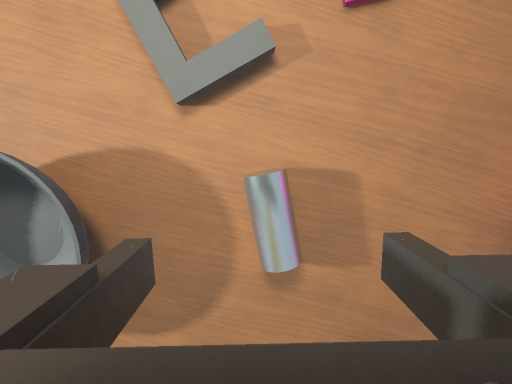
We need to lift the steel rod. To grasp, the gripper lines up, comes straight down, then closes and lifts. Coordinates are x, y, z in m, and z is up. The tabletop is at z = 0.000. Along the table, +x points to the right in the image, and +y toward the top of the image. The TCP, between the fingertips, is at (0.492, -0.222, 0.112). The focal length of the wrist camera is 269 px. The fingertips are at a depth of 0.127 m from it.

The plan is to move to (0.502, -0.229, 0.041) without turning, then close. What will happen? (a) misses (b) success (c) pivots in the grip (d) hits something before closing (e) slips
a

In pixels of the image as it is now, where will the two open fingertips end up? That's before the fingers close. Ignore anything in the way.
(205, 228) and (349, 225)

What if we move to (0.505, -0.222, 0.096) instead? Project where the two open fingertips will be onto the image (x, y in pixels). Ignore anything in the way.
(190, 247) and (390, 242)

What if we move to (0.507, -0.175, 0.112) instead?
(181, 159) and (421, 154)

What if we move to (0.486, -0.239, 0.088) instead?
(161, 269) and (347, 265)

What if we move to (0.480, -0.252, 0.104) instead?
(141, 307) and (344, 302)

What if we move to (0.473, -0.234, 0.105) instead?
(122, 277) and (333, 272)

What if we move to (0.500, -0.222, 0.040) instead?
(201, 218) and (346, 215)

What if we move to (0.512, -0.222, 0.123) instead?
(191, 269) and (436, 264)
